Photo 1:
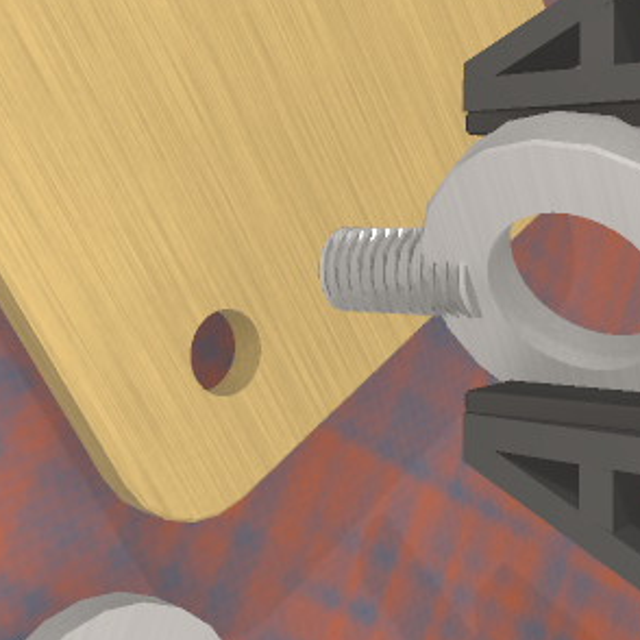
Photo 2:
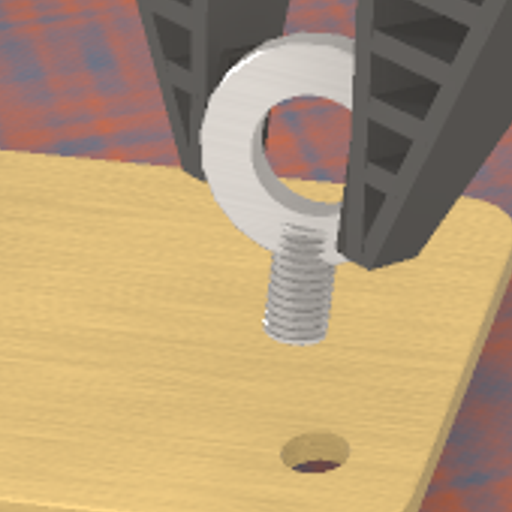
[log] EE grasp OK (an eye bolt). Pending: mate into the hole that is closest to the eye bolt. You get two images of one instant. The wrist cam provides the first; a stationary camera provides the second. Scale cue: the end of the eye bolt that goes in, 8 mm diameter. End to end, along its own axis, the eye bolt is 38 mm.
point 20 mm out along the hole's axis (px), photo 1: [365, 371]
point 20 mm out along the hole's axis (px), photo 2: [306, 315]
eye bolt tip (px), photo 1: [342, 268]
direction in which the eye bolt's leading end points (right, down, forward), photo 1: [-0.80, -0.01, 0.59]
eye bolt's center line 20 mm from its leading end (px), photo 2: [314, 182]
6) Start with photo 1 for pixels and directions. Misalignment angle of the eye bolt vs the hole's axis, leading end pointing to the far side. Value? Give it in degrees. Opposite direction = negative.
-13.1
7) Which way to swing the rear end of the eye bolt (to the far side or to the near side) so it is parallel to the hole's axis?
near side
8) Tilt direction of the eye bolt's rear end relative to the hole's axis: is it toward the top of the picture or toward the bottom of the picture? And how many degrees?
1.1° up
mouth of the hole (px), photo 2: [315, 452]
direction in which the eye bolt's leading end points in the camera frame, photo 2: [-0.18, 0.91, 0.37]
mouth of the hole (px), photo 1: [226, 352]
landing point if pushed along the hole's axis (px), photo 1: [267, 265]
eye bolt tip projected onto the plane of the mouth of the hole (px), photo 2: [300, 407]
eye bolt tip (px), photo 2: [294, 332]
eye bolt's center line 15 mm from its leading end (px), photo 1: [485, 273]
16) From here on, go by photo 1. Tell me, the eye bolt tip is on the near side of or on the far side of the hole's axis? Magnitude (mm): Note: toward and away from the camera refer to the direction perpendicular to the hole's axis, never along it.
4.1 mm to the far side
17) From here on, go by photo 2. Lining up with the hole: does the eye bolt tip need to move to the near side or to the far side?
near side
